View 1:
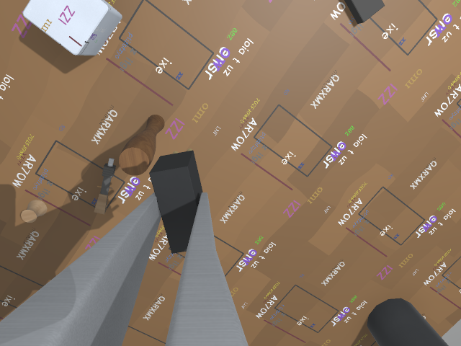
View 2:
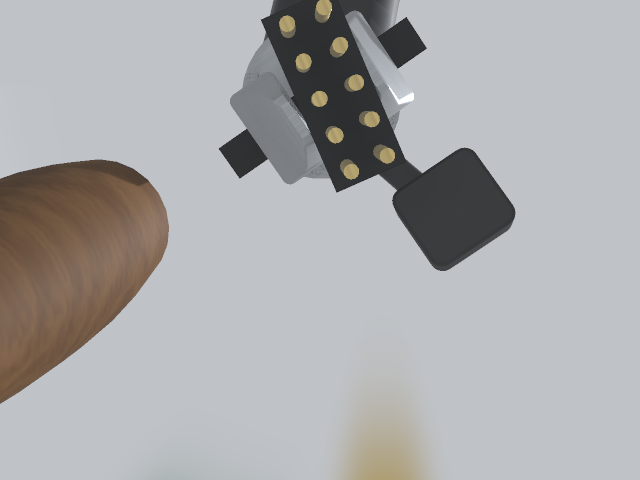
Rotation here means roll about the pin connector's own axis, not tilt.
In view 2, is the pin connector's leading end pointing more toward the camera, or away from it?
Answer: toward

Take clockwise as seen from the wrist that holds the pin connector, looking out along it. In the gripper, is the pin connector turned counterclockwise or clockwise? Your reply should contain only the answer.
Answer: counterclockwise

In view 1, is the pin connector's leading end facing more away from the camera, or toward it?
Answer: away
